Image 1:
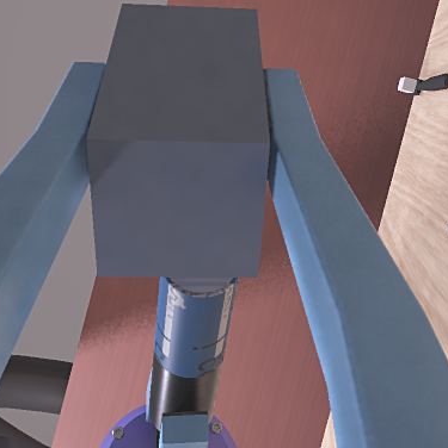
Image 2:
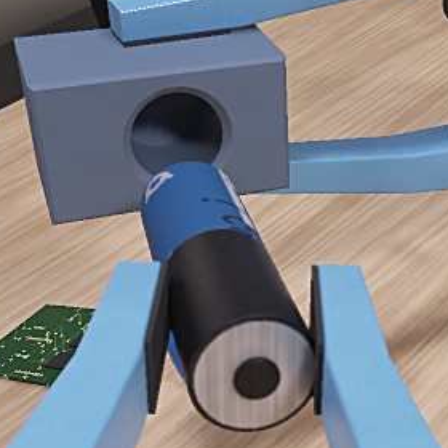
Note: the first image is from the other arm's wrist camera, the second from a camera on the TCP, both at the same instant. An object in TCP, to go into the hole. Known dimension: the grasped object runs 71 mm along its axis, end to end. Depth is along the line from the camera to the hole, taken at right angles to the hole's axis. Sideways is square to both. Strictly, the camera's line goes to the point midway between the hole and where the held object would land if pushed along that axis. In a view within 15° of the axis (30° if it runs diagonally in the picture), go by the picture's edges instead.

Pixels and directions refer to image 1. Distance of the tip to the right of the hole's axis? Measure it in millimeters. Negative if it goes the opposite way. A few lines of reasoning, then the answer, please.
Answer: Tip at [201, 264], hole at [183, 198]
Gap along the axis ≈ 25.9 mm
Pushed straight in, it lands at [203, 189]
Its miss has a component of 19.1 px right
Scale that way ≈ 4.1 px/mm
Offset = 19.1 / 4.1 = 4.7 mm
=> 4.7
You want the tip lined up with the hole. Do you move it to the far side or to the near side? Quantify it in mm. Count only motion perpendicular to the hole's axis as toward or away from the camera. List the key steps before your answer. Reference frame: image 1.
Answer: Image 1: tip at [201, 264], hole at [183, 198]
Image 2: tip at [189, 207], hole at [179, 140]
Let g be the gap along the axis, d the offset away from image 1's camera, and s the offset to the right in image 1
s ≈ 4.6 mm
In image 1 it looks 17.5 mm out along the axis: 0.76 g - 0.65 d + 0.01 s = 17.5
In image 2 it looks -5.2 mm across the axis (right is positive): -0.91 d - 0.41 s = -5.2
Solving: g = 26.1 mm, d = 3.6 mm
=> near side, 3.6 mm
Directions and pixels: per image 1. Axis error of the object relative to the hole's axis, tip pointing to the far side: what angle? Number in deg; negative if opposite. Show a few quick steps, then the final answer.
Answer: Tip at [201, 264]
50 mm back along its center line: [186, 372]
If it were straight, that would be at [197, 382]
The difference has a component of 10.3 px to the far side
At about 2.8 px/mm, that's 10.3 / 2.8 = 3.7 mm
Its rear end leans asin(3.7 / 50) = 4° that way, so its tip points to the near side
=> -4
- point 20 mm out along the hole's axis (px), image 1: [183, 258]
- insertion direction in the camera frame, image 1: [0.08, -0.84, -0.54]
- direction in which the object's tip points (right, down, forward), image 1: [0.15, -0.79, -0.59]
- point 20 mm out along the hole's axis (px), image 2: [198, 174]
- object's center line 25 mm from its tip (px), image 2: [208, 255]
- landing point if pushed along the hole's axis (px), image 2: [165, 161]
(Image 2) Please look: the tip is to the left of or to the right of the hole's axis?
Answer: left
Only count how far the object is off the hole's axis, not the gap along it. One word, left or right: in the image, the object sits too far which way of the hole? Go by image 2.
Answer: left
